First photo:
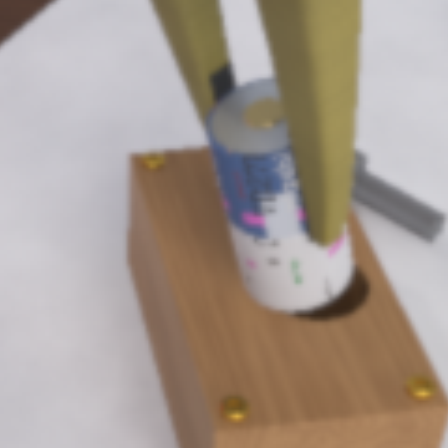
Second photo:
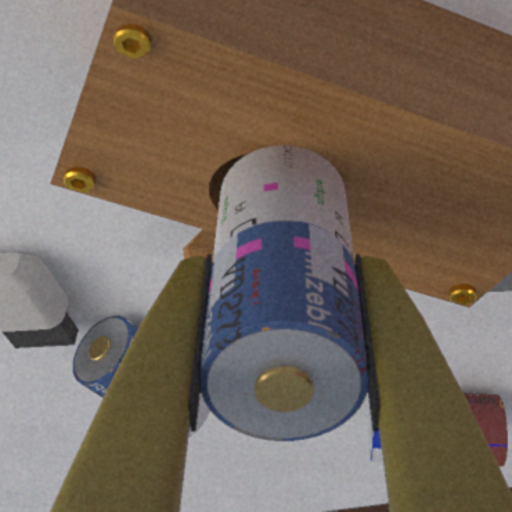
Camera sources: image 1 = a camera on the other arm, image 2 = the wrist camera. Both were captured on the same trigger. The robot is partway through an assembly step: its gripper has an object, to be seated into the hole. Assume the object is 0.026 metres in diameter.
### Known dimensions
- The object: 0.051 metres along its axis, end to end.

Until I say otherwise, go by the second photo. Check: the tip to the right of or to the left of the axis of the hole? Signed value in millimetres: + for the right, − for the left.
+2.6
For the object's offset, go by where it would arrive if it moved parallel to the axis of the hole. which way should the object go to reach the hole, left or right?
left
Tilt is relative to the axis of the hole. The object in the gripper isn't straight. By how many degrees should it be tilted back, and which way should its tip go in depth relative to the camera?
16°, tip toward the camera
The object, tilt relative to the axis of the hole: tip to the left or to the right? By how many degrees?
2 degrees left
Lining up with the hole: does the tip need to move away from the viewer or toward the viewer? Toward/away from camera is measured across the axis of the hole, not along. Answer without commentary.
away
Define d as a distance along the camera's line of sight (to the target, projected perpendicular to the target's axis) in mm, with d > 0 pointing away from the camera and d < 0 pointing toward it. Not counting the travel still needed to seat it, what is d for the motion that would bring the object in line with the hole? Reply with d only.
3.2
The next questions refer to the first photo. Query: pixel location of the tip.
(297, 271)
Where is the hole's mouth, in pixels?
(313, 283)
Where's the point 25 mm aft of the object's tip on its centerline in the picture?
(282, 198)
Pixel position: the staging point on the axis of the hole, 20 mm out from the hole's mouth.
(323, 218)
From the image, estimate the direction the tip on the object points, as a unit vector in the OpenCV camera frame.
[0.31, 0.63, 0.72]
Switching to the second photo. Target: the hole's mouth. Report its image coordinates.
(270, 194)
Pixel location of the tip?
(283, 197)
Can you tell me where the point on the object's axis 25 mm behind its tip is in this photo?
(283, 277)
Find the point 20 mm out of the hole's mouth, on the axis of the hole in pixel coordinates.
(264, 272)
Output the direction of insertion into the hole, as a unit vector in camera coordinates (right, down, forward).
[0.05, -0.70, 0.71]
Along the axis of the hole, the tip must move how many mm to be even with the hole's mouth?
3.5 mm
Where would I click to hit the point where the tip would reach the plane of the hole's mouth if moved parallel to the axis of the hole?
(283, 185)
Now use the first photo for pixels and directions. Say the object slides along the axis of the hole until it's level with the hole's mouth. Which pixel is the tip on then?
(295, 281)
